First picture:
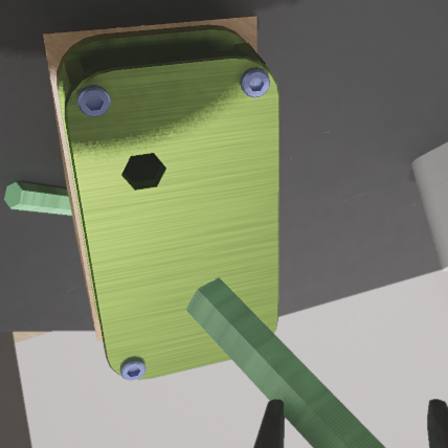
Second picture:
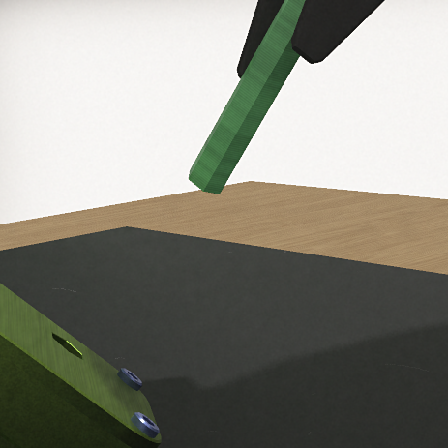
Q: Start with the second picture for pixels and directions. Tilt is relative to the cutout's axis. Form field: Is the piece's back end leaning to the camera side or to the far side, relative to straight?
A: The back end leans 24.7° to the camera side.
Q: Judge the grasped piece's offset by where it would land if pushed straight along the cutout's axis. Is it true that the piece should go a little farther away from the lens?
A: Yes
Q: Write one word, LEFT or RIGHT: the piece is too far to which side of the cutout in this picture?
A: RIGHT
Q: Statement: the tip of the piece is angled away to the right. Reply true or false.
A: true
